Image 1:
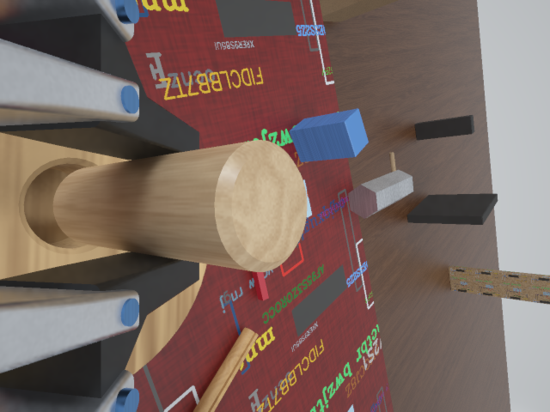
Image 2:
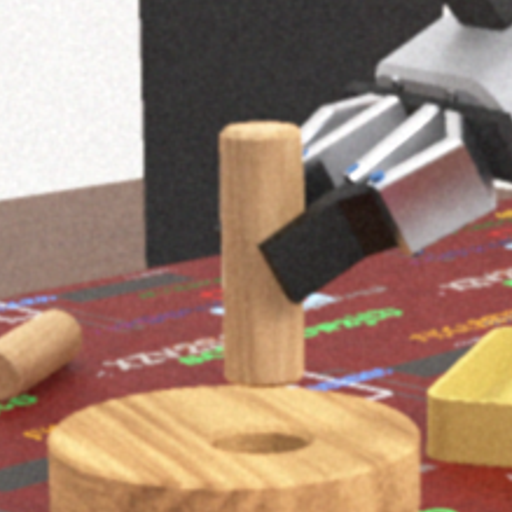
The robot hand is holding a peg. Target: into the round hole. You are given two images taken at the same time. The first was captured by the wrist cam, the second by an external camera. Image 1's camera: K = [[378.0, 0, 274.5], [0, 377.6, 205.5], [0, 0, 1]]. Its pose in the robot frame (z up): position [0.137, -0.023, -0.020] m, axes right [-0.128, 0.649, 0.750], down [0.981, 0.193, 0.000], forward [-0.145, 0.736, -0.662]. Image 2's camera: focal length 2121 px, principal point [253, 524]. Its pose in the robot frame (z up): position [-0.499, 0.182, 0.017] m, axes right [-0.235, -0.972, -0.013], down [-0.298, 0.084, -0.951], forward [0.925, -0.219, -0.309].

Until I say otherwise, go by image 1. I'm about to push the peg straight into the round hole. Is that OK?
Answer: Yes. It's lined up and straight, so guide it straight in.
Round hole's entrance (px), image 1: [75, 206]
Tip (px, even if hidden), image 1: [93, 206]
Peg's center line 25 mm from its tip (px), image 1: [131, 206]
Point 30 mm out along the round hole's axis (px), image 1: [114, 206]
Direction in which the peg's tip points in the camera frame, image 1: [-0.75, 0.00, 0.66]
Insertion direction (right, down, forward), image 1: [-0.75, 0.00, 0.66]
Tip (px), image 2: [264, 379]
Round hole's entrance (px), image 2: [260, 439]
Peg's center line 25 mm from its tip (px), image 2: [263, 301]
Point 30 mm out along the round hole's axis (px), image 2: [259, 346]
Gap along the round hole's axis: 19.0 mm
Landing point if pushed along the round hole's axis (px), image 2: [265, 438]
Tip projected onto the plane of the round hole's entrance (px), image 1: [70, 206]
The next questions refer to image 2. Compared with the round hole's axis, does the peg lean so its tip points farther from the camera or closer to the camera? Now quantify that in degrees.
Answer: 0°
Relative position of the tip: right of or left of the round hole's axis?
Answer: Right
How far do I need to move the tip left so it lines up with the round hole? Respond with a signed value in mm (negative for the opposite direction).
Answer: 1.4
